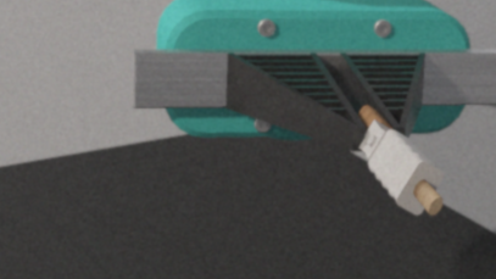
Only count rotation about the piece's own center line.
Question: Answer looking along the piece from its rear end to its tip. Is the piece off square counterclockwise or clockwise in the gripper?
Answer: Counterclockwise
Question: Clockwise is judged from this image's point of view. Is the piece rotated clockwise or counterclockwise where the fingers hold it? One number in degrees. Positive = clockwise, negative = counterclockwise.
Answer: 30
